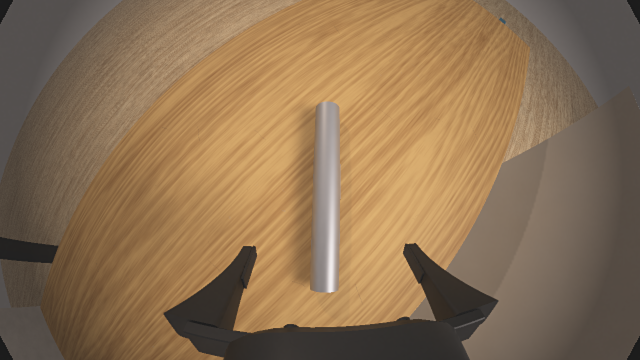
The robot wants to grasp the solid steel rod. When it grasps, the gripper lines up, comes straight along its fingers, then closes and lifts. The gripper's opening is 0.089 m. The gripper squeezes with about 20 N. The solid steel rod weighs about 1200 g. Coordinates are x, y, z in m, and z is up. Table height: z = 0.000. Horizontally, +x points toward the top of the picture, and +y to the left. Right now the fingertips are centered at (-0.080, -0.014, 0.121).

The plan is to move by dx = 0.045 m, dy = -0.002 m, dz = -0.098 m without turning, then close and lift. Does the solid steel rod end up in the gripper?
No

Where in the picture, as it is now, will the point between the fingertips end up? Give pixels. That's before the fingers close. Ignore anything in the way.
(326, 203)

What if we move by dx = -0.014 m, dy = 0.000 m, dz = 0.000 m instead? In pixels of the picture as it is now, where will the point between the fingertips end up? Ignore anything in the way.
(331, 275)

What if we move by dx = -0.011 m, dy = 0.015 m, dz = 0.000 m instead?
(305, 270)
